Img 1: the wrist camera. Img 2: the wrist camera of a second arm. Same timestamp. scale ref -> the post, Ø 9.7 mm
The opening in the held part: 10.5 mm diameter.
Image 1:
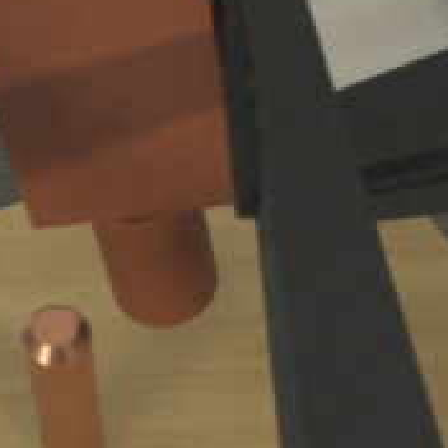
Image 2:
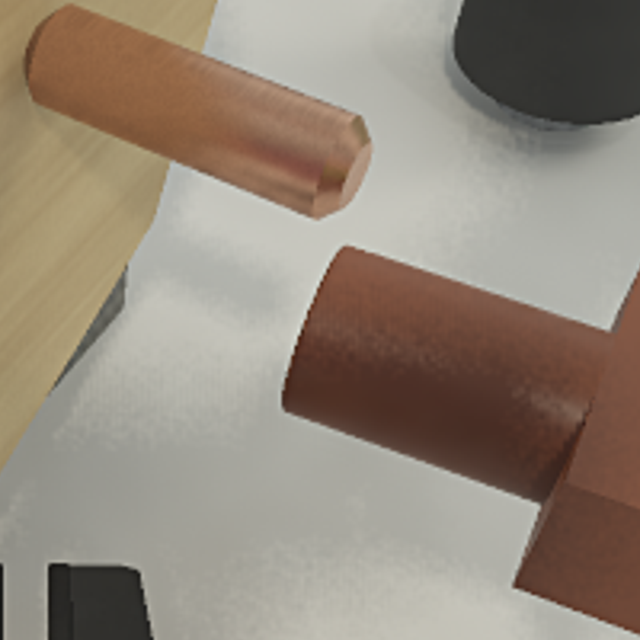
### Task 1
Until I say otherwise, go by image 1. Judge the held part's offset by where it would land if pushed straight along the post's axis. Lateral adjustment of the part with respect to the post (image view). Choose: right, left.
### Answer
Left
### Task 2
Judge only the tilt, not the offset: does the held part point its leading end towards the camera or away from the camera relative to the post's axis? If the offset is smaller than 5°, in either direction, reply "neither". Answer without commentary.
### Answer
neither
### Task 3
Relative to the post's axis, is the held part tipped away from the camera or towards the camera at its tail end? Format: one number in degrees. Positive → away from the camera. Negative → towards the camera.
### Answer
+1.3
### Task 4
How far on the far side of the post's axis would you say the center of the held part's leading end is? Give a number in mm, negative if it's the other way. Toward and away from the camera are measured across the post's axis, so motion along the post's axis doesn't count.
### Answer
+2.4
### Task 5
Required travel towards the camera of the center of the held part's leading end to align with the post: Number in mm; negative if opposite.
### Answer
+2.4
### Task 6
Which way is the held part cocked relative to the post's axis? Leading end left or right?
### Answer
Right
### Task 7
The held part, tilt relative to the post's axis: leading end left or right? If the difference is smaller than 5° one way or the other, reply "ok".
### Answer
Right
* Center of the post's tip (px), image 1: (55, 327)
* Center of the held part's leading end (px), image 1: (165, 282)
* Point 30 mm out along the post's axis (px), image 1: (33, 188)
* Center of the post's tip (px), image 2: (356, 176)
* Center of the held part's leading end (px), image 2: (312, 328)
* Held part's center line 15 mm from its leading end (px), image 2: (484, 388)
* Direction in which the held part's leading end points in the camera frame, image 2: [-0.90, -0.37, 0.24]
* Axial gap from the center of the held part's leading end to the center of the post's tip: 4.2 mm
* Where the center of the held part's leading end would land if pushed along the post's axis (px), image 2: (268, 309)
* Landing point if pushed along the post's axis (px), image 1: (166, 299)
